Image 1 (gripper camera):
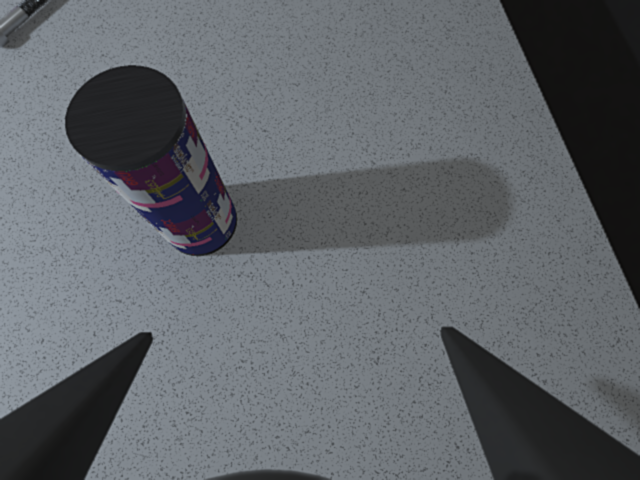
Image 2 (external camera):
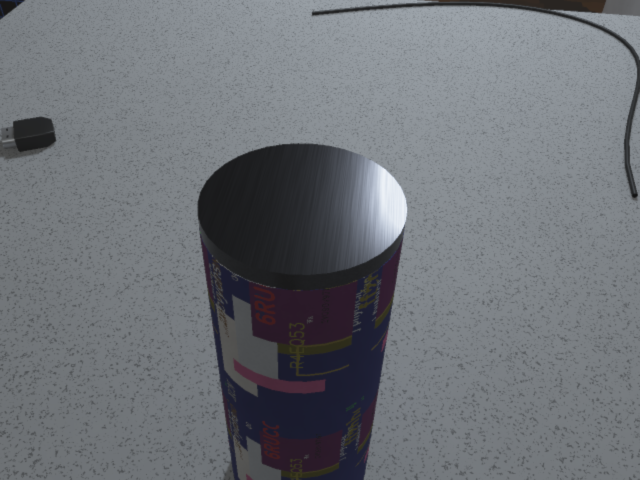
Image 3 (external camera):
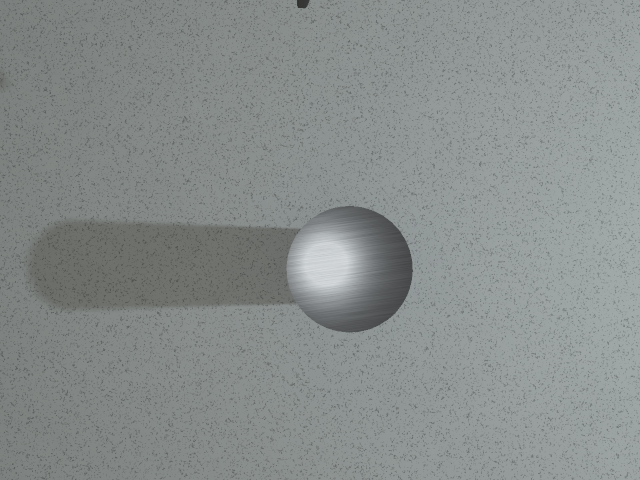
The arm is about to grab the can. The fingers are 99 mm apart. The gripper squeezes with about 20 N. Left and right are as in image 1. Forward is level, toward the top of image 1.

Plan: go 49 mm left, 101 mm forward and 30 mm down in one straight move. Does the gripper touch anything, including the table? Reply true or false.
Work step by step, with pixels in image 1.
Path of the gripper's tip: [296, 333] to [201, 127]
Height above the table: 150 mm to 120 mm
After 85 mm, a finger hits the can at [108, 169].
Answer: true
